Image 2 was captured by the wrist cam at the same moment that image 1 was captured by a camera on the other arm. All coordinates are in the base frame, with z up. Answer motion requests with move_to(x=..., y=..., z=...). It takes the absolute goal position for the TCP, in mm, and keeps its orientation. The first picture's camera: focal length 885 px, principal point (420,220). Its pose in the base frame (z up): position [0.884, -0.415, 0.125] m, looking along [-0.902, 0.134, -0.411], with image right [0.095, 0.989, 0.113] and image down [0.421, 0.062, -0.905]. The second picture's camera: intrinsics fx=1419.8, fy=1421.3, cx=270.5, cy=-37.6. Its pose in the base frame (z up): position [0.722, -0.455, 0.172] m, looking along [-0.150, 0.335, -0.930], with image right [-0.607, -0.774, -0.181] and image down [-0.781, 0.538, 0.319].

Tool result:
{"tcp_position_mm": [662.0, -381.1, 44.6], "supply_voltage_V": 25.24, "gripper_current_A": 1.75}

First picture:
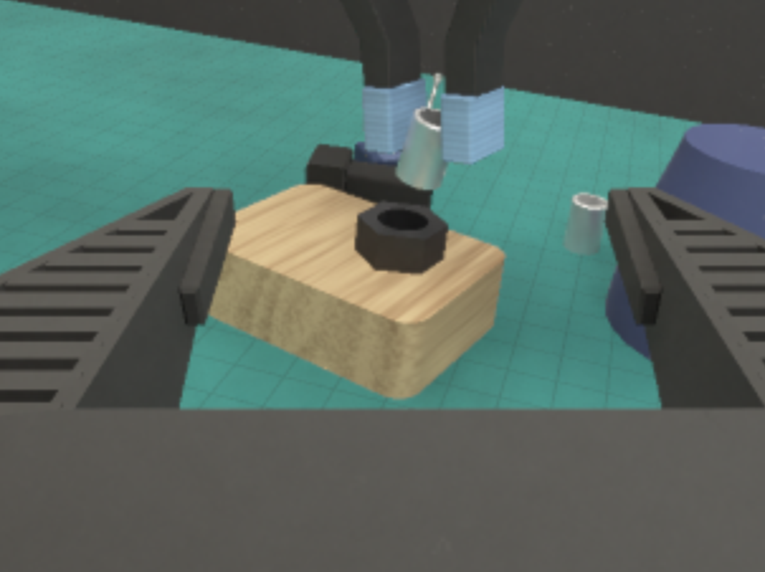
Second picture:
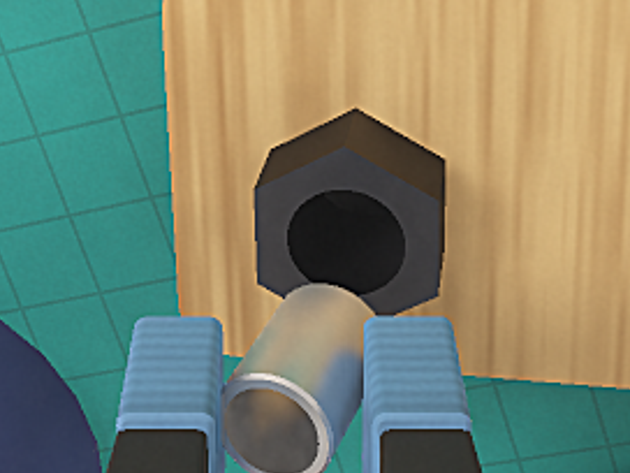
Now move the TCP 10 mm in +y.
move_to(x=662.0, y=-371.1, z=44.6)
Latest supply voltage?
25.24 V
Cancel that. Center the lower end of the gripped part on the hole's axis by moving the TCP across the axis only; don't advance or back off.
move_to(x=666.1, y=-384.6, z=44.6)
